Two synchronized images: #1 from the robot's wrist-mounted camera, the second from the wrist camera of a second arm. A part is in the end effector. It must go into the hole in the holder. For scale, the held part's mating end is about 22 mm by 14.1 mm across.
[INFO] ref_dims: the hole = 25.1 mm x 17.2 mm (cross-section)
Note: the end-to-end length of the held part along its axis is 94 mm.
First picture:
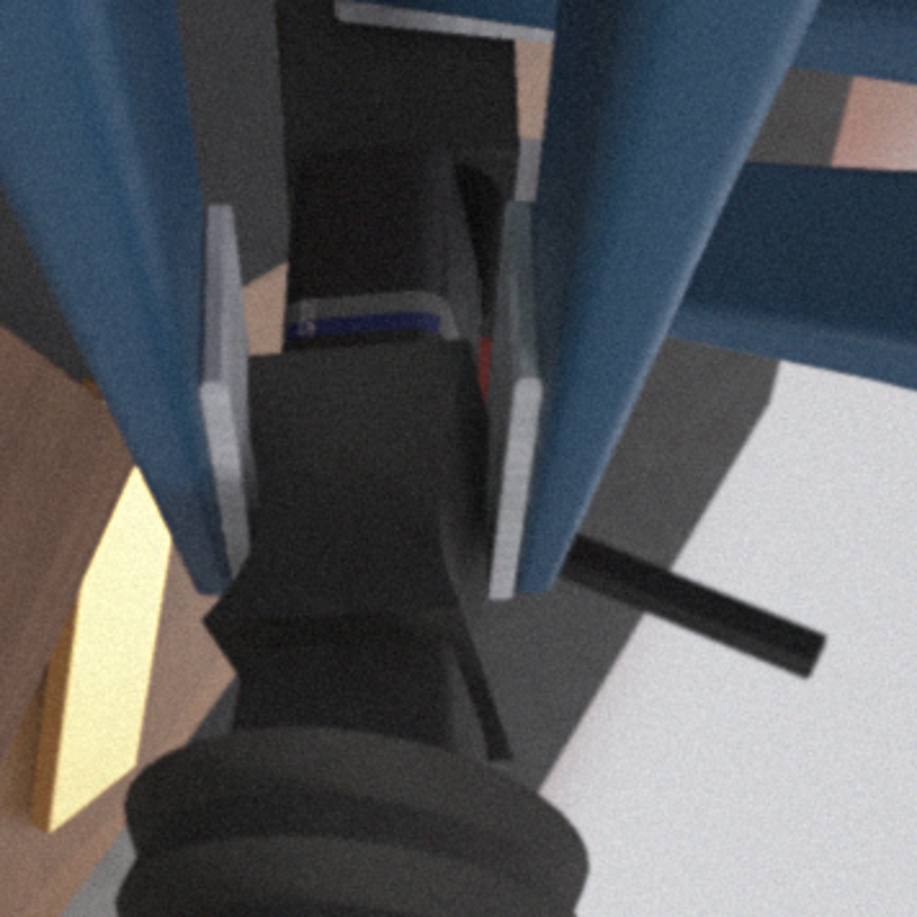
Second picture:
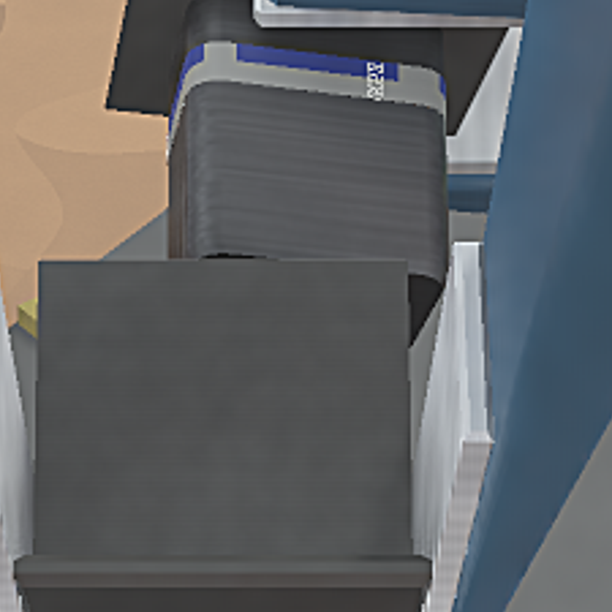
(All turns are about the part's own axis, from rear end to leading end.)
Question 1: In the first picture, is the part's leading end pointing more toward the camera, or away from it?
away
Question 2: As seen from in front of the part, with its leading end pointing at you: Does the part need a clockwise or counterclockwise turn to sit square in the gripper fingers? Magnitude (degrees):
counterclockwise, 11°
